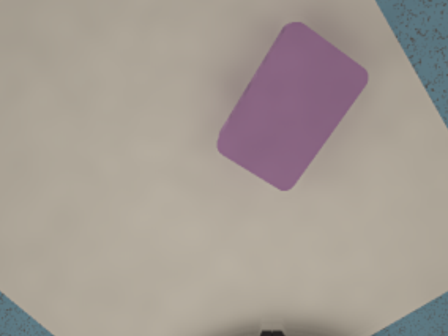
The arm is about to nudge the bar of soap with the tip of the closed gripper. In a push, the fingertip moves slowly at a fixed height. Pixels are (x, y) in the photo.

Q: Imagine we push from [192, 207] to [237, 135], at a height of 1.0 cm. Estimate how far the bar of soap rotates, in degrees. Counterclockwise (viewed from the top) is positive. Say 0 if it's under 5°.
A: -10
